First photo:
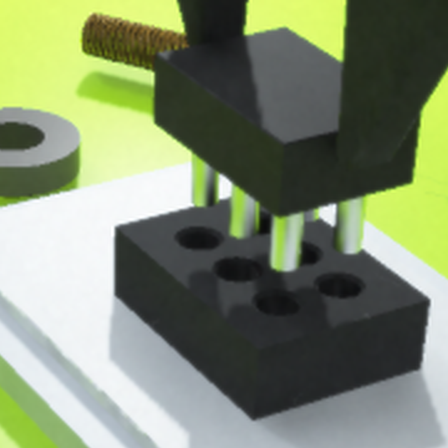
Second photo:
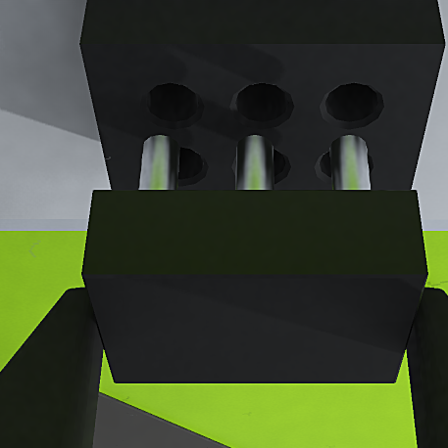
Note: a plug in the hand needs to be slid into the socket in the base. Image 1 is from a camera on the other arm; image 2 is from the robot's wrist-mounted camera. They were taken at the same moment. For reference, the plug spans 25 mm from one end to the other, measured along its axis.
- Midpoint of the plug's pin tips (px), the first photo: (274, 223)
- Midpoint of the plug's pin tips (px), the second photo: (254, 178)
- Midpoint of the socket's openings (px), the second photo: (261, 138)
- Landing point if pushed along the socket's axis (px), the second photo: (254, 137)
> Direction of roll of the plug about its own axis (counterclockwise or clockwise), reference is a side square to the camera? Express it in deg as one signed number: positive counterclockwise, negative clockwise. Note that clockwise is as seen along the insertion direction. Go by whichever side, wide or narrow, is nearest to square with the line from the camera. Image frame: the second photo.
0
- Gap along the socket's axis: 8 mm
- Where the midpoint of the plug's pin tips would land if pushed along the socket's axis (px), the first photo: (271, 263)
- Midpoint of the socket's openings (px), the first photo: (268, 261)
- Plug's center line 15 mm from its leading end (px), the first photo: (280, 138)
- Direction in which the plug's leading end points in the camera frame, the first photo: [-0.02, 0.80, 0.60]
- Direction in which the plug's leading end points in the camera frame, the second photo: [0.00, -0.84, 0.55]
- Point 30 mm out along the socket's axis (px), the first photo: (281, 91)
